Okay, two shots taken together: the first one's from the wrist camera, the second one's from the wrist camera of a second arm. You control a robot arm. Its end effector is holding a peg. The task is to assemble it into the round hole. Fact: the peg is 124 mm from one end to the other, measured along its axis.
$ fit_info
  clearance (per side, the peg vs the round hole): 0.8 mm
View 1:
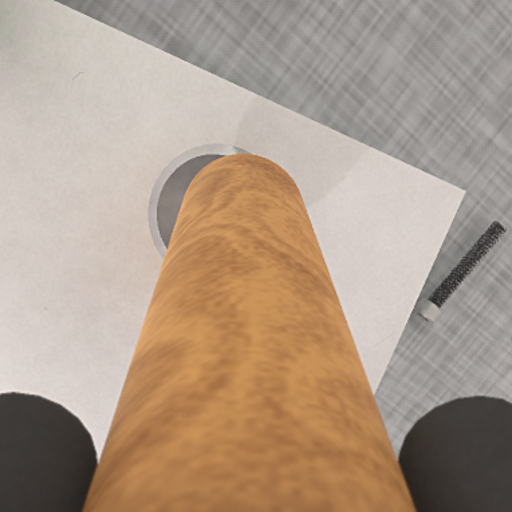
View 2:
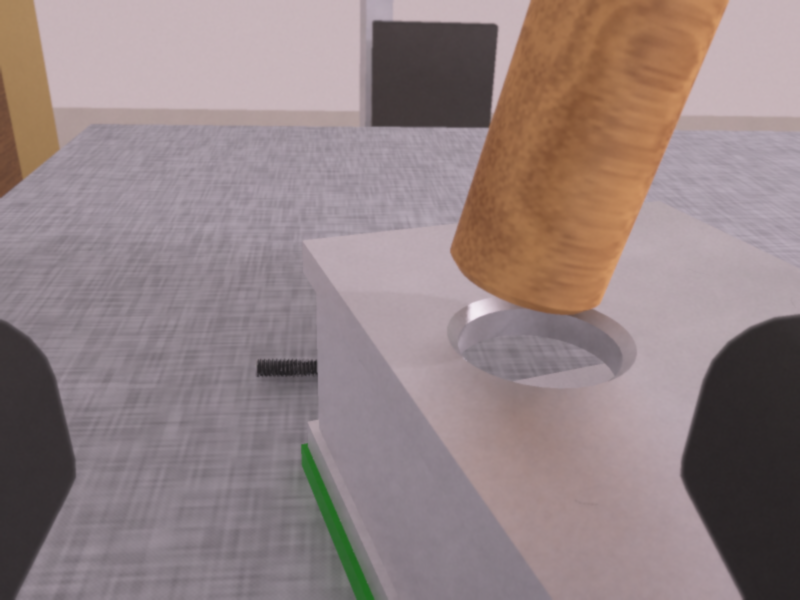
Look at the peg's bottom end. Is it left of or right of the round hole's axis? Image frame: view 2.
Left
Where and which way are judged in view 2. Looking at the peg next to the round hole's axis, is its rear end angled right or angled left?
Right
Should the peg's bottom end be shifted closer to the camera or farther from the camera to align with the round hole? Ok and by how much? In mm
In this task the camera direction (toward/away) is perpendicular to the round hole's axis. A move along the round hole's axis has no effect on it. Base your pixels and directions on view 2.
Closer, 1.9 mm
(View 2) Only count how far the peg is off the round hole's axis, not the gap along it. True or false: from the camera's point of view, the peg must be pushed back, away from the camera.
False
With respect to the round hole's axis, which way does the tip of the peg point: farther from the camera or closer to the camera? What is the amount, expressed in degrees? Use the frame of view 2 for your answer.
Closer, 5.0°
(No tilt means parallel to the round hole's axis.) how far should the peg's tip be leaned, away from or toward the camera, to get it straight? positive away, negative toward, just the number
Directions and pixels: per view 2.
+5.0°
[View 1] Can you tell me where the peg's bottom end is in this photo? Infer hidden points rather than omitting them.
(243, 215)
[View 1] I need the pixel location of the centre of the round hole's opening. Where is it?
(218, 217)
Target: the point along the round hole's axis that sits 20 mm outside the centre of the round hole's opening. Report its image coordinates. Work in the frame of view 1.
(228, 222)
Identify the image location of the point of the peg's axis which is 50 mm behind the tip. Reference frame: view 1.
(245, 299)
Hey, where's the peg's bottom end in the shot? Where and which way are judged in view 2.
(522, 281)
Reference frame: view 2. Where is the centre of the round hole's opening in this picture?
(540, 336)
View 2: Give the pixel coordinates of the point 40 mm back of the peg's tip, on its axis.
(610, 45)
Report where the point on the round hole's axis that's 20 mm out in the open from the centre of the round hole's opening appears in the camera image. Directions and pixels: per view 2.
(554, 228)
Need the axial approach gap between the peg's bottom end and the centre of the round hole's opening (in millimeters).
9.1 mm
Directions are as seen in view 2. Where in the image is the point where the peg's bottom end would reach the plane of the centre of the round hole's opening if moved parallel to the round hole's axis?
(516, 328)
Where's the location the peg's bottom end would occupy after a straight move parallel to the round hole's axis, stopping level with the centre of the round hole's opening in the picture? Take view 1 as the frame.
(237, 213)
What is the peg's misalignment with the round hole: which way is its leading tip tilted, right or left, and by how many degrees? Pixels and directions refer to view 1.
Right, 7.8 degrees
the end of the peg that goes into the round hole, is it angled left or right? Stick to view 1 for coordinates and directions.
right
